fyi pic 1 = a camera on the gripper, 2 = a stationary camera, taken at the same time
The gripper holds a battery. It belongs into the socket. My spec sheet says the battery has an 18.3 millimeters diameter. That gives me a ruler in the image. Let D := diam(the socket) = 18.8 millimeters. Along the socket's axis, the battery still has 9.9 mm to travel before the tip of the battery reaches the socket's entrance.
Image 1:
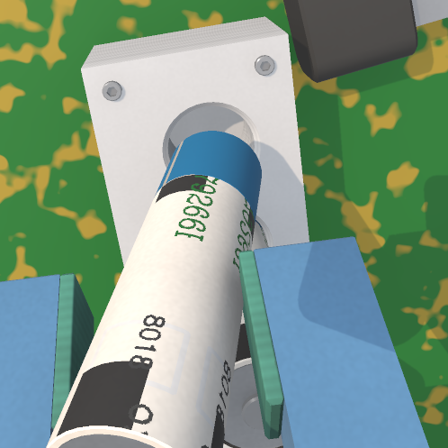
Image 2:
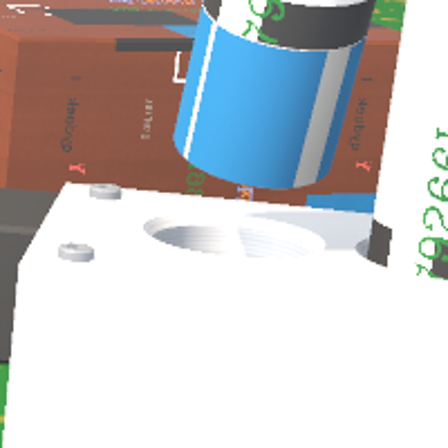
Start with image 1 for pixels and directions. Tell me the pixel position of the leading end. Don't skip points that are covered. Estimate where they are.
[215, 171]
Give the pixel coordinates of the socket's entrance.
[211, 149]
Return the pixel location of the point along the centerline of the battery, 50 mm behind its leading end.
[158, 373]
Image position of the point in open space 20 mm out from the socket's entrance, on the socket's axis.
[221, 188]
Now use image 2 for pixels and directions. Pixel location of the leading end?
[251, 152]
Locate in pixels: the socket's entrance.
[233, 235]
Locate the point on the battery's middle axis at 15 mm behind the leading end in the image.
[281, 31]
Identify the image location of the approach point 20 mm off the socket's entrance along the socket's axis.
[256, 62]
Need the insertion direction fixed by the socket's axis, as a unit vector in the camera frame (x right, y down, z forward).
[-0.05, 0.92, 0.38]
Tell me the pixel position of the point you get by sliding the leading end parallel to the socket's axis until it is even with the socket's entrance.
[240, 236]
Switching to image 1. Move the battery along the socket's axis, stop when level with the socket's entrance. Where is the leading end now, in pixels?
[211, 153]
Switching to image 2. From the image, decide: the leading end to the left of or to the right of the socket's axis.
right
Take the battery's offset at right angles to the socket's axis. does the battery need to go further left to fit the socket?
yes
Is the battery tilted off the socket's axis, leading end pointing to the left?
yes
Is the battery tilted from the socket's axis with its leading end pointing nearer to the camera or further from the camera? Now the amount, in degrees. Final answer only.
further, 15°
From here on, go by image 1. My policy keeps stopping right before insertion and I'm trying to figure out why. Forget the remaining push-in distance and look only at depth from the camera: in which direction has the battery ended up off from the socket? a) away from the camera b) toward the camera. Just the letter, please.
a
